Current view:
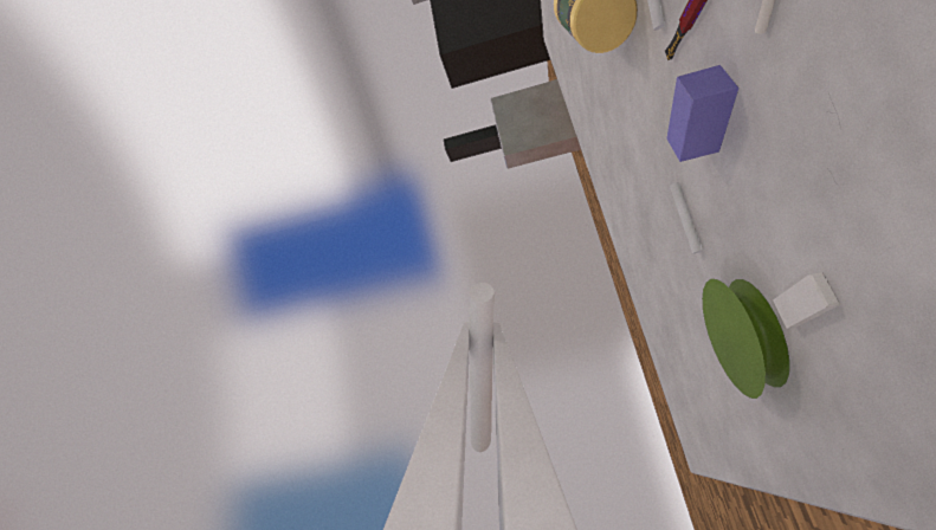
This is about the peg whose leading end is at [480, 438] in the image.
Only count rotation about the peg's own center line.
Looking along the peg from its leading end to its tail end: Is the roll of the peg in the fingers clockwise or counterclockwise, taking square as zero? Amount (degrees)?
Counterclockwise, 4.6°
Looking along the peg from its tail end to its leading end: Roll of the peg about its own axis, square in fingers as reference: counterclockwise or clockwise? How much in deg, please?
Clockwise, 4.6°
